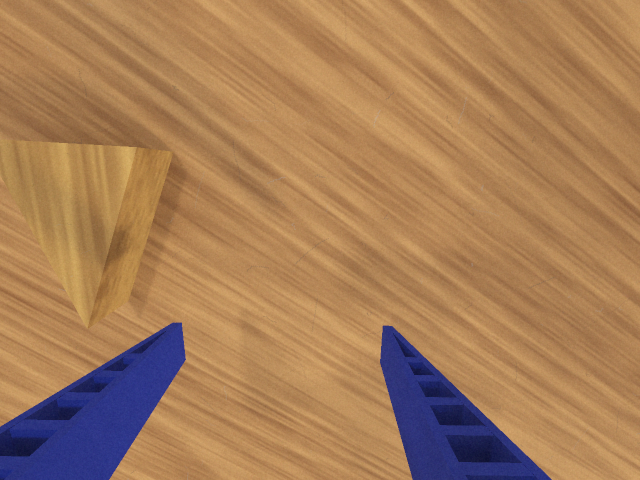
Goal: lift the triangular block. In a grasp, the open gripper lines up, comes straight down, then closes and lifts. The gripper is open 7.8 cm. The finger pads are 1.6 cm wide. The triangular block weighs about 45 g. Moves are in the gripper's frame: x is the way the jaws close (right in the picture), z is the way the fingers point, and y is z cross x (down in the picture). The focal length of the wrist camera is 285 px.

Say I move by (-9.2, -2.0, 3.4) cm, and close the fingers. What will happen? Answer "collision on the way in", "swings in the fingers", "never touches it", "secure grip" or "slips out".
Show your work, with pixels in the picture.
Open fingertips: (24, 261) and (182, 264)
Their height above the table: 1.5 cm
Way in: clear.
The fingers overlap it by 1.5 cm from their tips.
Width at the pads: 2.6 cm
Once gripped, the pads press on it about 20° from head-on.
Weight: about 45 g
Center of mass: (95, 207), 2.7 cm horizontally from the middle of where it's gripped
The pads can hold that.
Answer: secure grip
